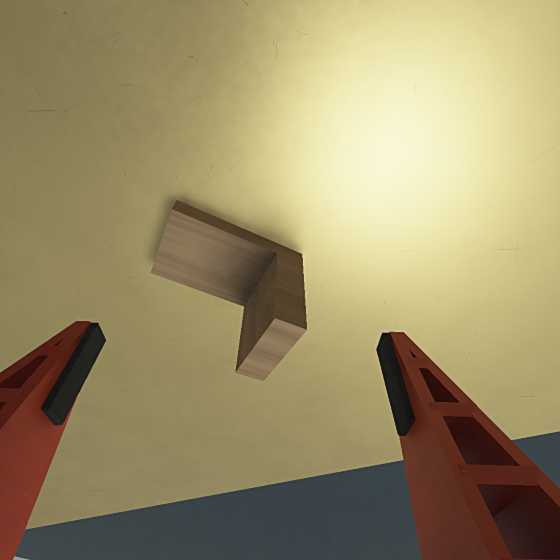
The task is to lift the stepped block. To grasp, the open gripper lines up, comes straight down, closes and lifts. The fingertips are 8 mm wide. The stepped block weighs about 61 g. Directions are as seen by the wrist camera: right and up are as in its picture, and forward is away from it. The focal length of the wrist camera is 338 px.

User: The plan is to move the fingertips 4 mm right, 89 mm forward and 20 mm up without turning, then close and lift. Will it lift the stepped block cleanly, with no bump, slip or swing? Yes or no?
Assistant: Yes
